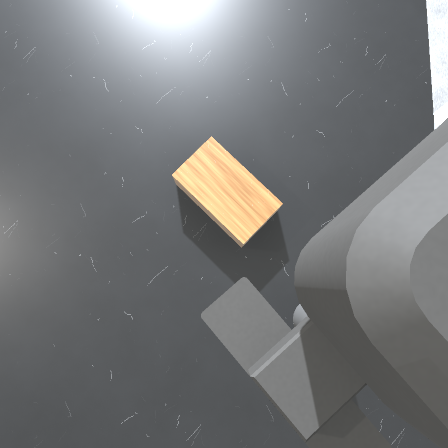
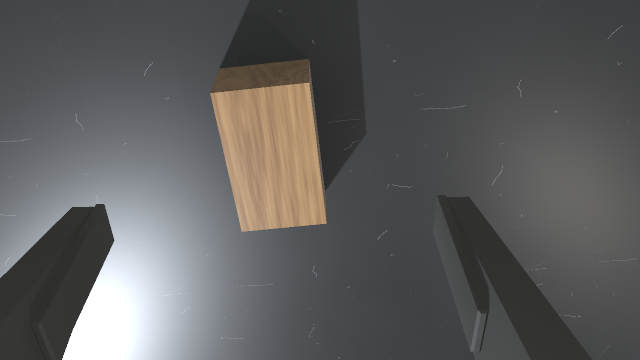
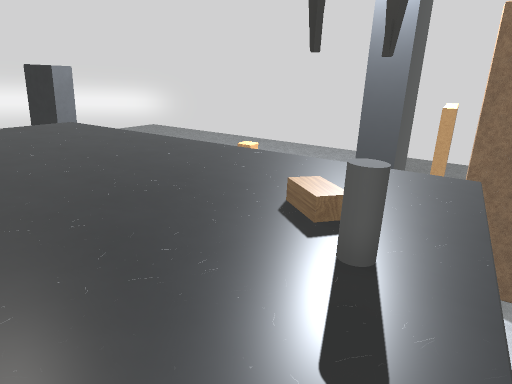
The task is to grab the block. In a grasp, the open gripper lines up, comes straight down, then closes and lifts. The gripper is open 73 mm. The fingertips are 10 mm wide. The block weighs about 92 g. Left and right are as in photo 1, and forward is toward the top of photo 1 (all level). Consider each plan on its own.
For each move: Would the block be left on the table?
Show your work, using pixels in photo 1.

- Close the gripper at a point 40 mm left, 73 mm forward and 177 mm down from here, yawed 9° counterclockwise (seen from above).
Open fingertips: (203, 220) and (254, 162)
Their height above the table: 18 mm
Way in: clear.
The fingers overlap it by 16 mm from their tips.
Width at the pads: 50 mm
Once gripped, the pads press on it head-on.
Weight: about 92 g
Center of mass: (226, 193), 1 mm horizontally from the middle of where it's gripped
The pads can hold that.
Answer: No.

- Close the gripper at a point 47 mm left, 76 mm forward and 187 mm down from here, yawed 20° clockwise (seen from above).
Open fingertips: (186, 203) and (257, 177)
Their height above the table: 8 mm
Way in: clear.
The fingers overlap it by 26 mm from their tips.
Width at the pads: 60 mm
Once gripped, the pads press on it about 20° from head-on.
Weight: about 92 g
Center of mass: (226, 193), 6 mm horizontally from the middle of where it's gripped
The pads can hold that.
Answer: No.

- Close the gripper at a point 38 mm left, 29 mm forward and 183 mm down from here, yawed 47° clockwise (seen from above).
Open fingertips: (192, 234) and (270, 242)
Their height above the table: 12 mm
Way in: clear.
The fingers overlap it by 22 mm from their tips.
They meet a corner or a slope.
That's too steep for friction to hold.
Answer: Yes.

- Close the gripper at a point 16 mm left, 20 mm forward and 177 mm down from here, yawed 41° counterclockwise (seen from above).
Open fingertips: (250, 287) and (260, 208)
Their height above the table: 19 mm
Way in: a finger hits the block at (257, 203).
Answer: Yes.

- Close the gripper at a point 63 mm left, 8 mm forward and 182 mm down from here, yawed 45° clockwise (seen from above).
Open fingertips: (165, 257) and (244, 263)
Their height above the table: 13 mm
Way in: clear.
Between the pads: nothing. They close 10 mm to the side of it.
Answer: Yes.

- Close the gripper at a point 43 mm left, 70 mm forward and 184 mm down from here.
Open fingertips: (196, 219) and (255, 171)
Their height above the table: 11 mm
Way in: clear.
The fingers overlap it by 23 mm from their tips.
Width at the pads: 51 mm
Once gripped, the pads press on it about 5° from head-on.
Weight: about 92 g
Center of mass: (226, 193), 1 mm horizontally from the middle of where it's gripped
The pads can hold that.
Answer: No.
